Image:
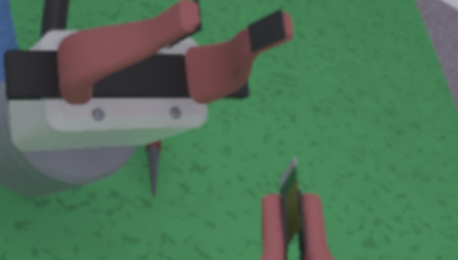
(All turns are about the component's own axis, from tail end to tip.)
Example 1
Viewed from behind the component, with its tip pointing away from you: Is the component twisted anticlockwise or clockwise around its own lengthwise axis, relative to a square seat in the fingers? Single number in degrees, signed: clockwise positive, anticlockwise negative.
24
